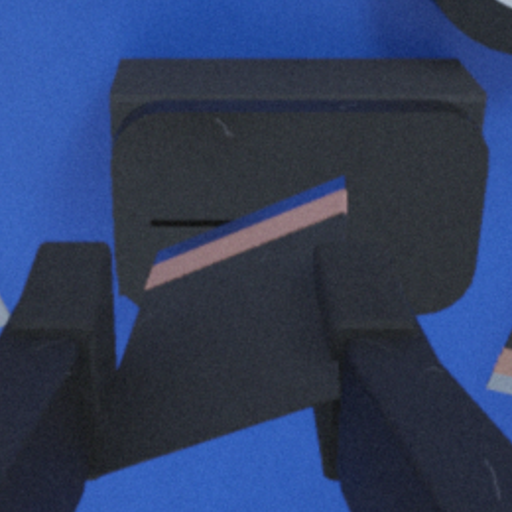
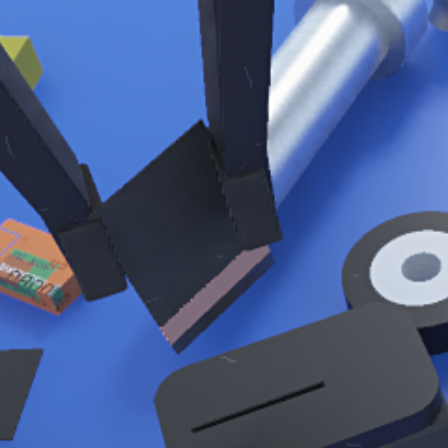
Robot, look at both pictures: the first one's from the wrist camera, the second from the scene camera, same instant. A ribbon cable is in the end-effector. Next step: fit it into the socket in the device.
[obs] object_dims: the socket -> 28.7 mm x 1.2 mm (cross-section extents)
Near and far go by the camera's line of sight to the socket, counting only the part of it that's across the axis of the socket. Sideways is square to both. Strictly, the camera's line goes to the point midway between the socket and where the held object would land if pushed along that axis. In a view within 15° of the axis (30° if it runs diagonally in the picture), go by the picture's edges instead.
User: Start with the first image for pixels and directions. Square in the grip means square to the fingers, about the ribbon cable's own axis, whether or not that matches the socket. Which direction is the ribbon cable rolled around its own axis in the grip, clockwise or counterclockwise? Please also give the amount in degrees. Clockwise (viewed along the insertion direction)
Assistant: counterclockwise, 28 degrees

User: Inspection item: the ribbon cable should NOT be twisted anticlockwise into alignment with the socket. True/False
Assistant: True

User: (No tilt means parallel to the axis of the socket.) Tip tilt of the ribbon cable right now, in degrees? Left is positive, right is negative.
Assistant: -8°

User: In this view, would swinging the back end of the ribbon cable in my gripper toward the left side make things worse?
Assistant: Yes

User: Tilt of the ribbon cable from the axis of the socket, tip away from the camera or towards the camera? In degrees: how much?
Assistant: towards, 4 degrees

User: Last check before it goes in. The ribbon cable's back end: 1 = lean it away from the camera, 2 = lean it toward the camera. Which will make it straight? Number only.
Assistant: 2

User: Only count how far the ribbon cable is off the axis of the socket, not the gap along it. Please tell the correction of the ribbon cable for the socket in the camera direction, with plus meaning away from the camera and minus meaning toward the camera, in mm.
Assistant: +10.6 mm

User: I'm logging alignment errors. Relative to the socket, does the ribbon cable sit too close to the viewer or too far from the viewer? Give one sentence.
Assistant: It sits too close to the viewer.
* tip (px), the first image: [249, 216]
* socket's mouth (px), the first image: [242, 224]
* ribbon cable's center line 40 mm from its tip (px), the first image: [211, 400]
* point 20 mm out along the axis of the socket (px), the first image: [246, 282]
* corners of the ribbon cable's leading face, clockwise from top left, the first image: [161, 250], [341, 176], [343, 181], [163, 254]
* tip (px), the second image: [226, 307]
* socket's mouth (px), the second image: [258, 406]
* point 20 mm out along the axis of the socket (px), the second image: [238, 346]
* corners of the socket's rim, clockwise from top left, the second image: [191, 428], [322, 382], [323, 386], [193, 432]
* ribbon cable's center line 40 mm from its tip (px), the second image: [158, 187]
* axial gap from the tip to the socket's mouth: 21.4 mm
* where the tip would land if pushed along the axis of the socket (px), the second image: [248, 371]
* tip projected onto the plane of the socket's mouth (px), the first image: [244, 161]
